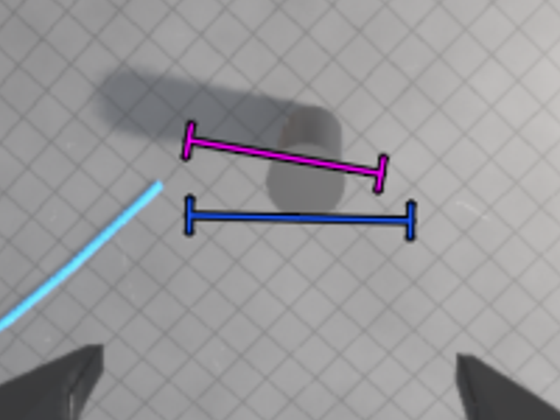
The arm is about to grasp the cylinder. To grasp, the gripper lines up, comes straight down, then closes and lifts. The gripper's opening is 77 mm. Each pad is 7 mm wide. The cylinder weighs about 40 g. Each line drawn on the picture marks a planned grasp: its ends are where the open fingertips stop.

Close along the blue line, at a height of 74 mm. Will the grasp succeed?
No
